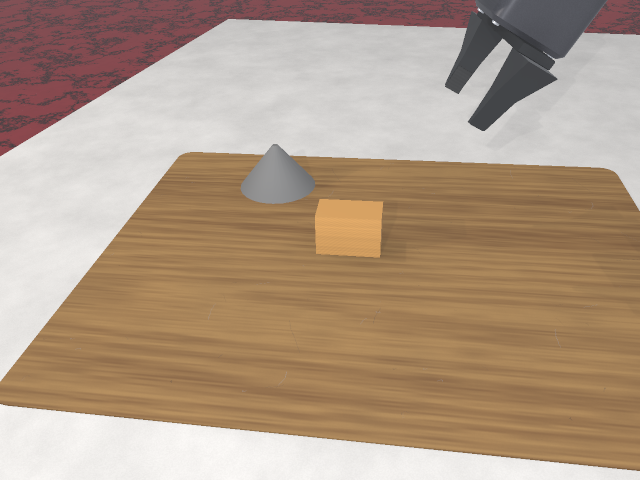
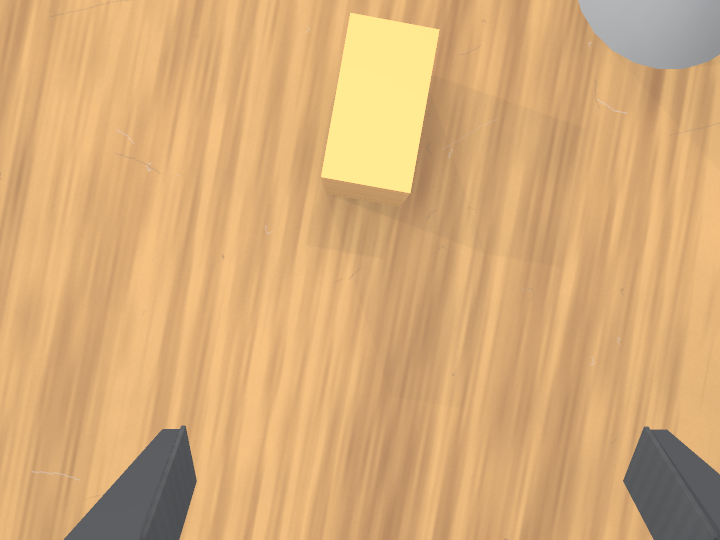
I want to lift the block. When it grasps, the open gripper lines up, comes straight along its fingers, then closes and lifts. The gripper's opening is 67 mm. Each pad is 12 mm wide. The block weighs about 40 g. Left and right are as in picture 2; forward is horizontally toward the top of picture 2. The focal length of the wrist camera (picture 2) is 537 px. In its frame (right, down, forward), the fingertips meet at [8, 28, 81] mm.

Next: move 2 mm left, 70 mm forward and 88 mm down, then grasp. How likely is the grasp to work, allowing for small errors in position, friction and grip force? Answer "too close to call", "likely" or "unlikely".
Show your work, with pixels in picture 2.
Open fingertips: [267, 135] and [479, 137]
Their height above the table: 22 mm
Way in: clear.
The fingers overlap it by 17 mm from their tips.
Width at the pads: 29 mm
Once gripped, the pads press on it head-on.
Weight: about 40 g
Center of mass: [377, 119]
The pads can hold that.
Answer: likely

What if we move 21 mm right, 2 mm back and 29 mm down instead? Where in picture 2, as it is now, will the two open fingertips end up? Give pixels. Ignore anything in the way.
[337, 416] and [659, 417]

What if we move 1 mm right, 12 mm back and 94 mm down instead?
[278, 392] and [483, 393]

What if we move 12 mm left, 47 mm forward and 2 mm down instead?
[117, 141] and [552, 146]

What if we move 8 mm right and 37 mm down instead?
[279, 396] and [582, 397]

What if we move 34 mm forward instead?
[189, 230] and [630, 233]

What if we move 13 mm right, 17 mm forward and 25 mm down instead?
[297, 325] and [632, 327]
